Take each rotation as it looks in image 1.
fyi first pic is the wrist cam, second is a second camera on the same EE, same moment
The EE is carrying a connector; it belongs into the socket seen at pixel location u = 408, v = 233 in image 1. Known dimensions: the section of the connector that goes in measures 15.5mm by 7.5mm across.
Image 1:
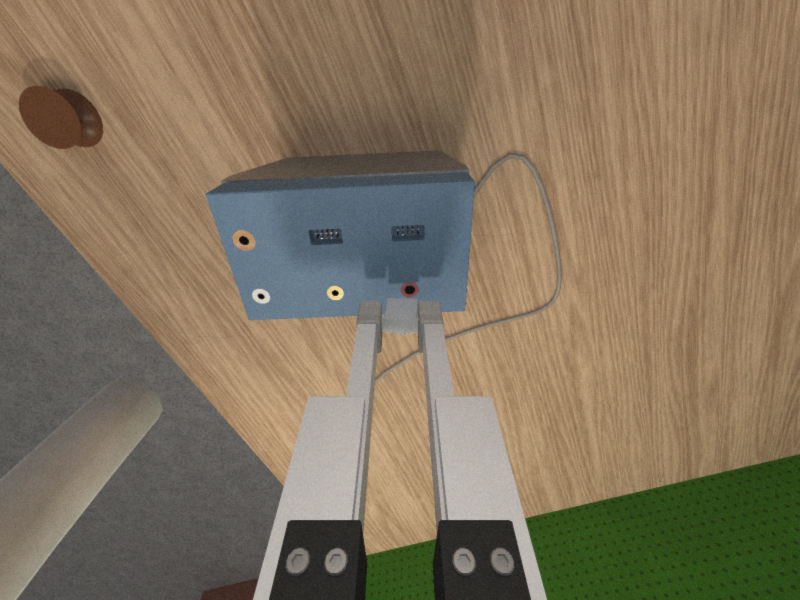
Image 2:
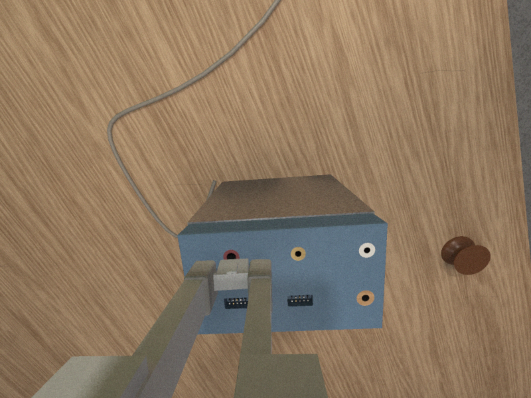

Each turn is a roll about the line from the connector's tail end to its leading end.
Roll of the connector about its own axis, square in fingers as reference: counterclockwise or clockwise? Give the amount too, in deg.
counterclockwise, 0.2 deg
